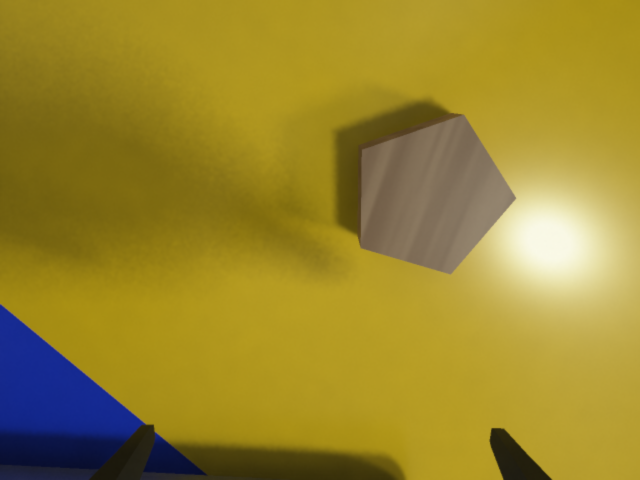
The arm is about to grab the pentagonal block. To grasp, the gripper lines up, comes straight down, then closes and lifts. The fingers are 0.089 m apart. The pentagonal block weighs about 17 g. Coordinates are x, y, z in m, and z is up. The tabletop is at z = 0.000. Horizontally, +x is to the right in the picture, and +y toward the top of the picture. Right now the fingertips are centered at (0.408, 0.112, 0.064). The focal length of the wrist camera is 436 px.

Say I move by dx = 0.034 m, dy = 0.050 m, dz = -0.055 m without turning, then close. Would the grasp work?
Yes.

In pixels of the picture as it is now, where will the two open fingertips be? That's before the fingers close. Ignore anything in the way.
(293, 198) and (548, 201)

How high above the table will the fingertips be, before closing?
0.008 m
